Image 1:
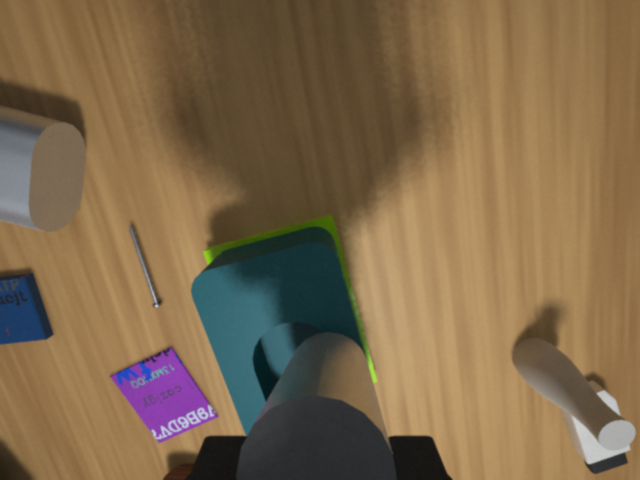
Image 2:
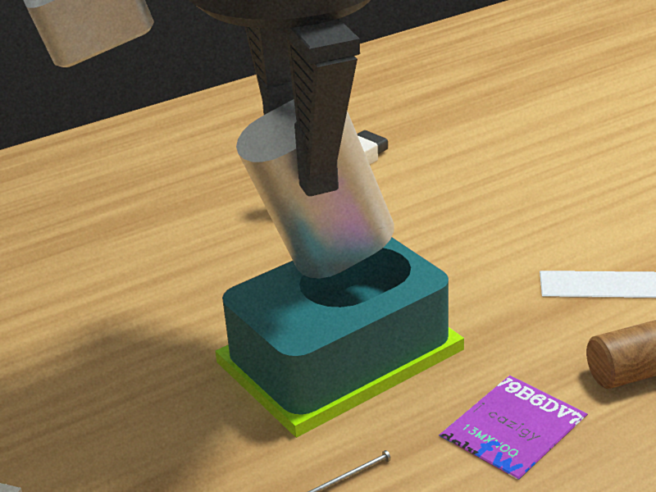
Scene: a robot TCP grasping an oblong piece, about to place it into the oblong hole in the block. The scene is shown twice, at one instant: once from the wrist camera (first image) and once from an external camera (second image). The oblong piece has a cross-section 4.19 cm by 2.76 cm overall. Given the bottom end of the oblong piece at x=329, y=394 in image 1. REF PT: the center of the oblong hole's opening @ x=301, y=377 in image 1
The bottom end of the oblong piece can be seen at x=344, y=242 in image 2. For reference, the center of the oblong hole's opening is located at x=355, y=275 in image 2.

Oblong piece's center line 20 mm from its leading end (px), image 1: x=326, y=419
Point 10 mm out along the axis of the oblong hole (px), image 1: x=299, y=396
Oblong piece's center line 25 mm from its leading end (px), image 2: x=323, y=197
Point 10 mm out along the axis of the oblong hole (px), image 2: x=354, y=254
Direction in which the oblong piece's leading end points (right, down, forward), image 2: [0.33, 0.68, 0.65]
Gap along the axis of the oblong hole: 9 mm
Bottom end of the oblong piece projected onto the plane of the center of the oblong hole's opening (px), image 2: x=345, y=262
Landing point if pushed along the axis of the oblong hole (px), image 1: x=328, y=377

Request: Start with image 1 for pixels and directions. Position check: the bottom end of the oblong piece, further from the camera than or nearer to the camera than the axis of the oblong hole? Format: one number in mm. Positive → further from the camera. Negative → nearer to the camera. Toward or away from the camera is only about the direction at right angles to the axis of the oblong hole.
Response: -1

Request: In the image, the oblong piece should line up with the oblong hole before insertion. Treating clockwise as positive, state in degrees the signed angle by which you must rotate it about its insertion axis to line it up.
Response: -15.4°

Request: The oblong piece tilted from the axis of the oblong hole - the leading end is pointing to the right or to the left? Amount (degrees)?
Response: Right, 4.3 deg

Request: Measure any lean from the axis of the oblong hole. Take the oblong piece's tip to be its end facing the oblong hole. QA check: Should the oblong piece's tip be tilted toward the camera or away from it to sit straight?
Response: The tip should be tilted 18.5° toward the camera.

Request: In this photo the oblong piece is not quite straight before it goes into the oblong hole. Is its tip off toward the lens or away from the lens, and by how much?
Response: Away from the lens, 18.5°

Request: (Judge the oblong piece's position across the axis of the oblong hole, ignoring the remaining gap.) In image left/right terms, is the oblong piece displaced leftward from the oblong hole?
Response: No

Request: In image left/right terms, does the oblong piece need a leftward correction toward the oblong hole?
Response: Yes
